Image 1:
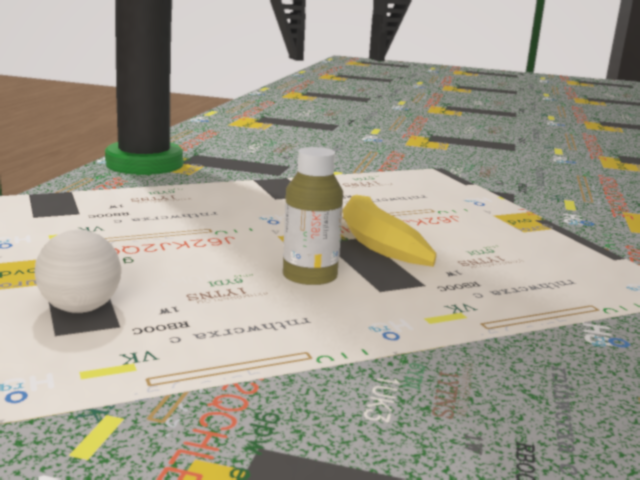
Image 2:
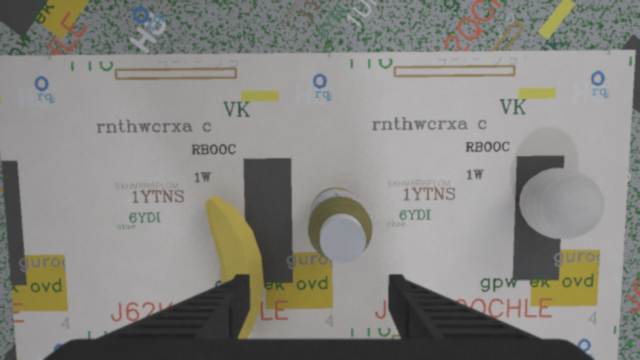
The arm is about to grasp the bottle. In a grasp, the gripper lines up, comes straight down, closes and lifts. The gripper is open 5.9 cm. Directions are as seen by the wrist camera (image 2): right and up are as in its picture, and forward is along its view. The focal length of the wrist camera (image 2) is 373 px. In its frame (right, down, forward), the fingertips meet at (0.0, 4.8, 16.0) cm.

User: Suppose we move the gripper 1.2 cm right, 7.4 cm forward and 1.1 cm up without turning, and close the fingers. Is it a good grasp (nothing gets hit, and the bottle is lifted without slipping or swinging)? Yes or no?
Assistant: Yes

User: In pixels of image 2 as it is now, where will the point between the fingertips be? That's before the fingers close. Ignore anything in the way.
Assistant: (339, 238)

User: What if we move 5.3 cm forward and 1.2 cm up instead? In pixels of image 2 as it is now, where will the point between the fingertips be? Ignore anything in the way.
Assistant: (319, 243)

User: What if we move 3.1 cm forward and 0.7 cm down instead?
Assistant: (319, 288)

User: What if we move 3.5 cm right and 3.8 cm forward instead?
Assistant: (386, 271)

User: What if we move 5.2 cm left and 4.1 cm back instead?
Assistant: (155, 330)
